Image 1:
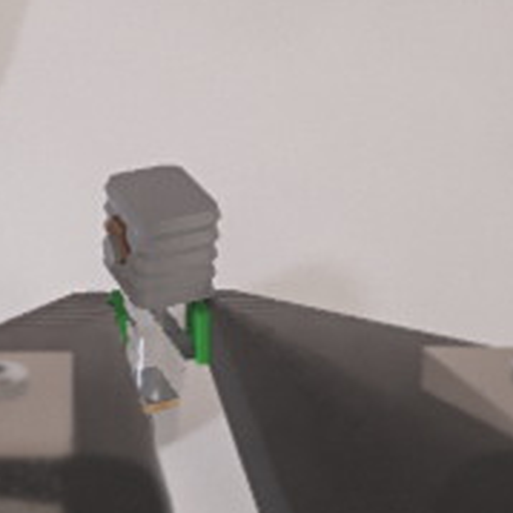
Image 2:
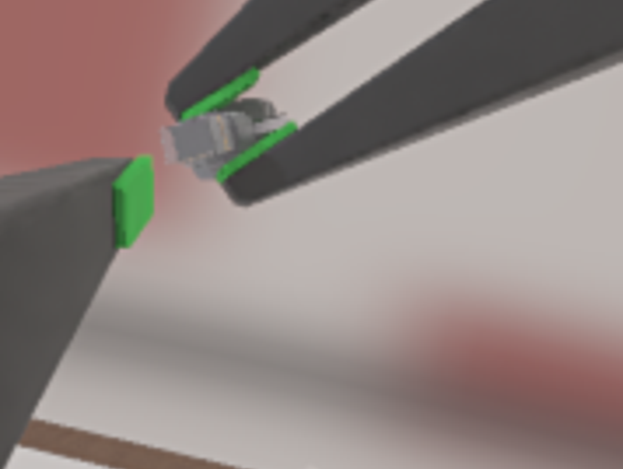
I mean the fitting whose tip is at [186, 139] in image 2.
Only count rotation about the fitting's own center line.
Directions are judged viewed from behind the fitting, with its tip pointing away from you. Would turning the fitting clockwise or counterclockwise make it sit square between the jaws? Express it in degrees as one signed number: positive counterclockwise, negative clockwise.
-20
